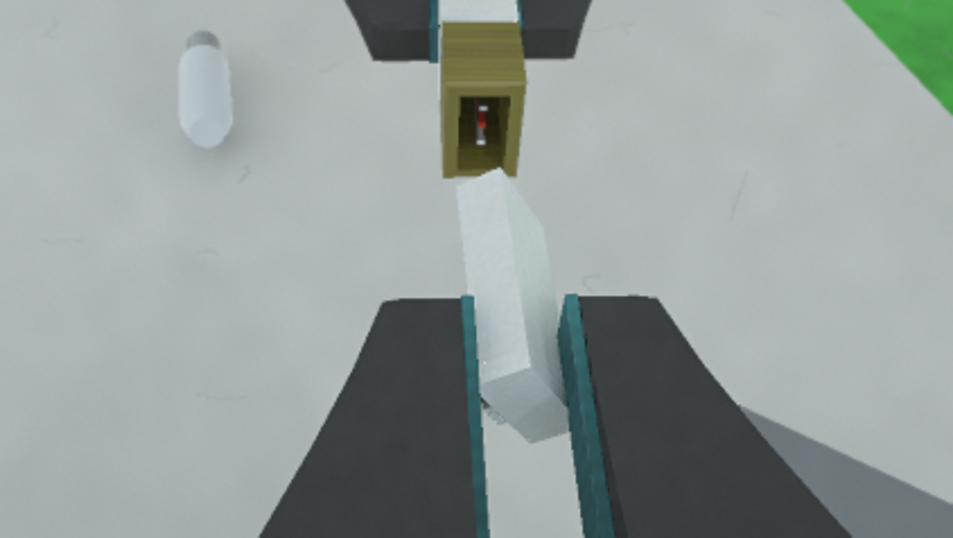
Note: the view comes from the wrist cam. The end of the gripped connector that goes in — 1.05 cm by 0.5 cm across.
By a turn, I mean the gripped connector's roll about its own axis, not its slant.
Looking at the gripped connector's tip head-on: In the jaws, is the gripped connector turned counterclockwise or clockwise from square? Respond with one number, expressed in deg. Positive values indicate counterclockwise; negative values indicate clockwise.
-29.6
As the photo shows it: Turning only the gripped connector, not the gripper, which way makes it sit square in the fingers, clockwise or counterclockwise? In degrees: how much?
Clockwise, 29.6°
